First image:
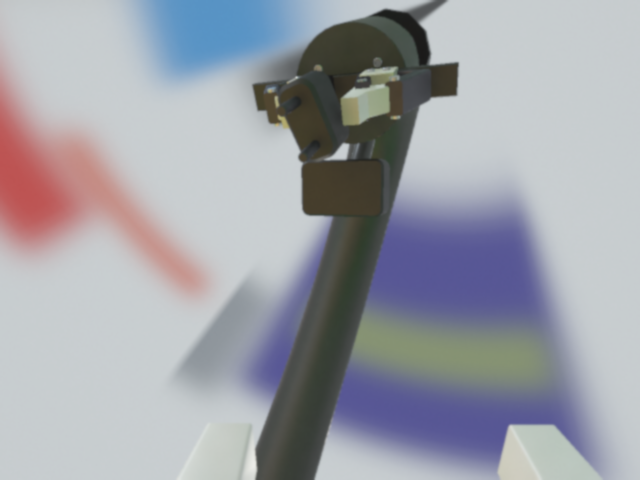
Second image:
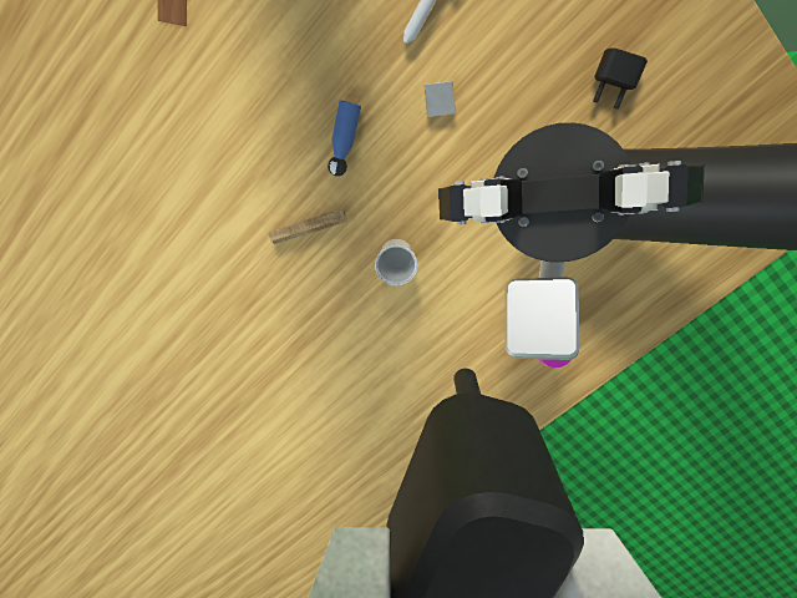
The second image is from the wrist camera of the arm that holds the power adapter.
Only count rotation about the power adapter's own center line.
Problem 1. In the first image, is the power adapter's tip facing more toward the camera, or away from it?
Toward

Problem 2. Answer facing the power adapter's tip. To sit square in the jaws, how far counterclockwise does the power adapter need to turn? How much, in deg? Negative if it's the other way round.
-17.3
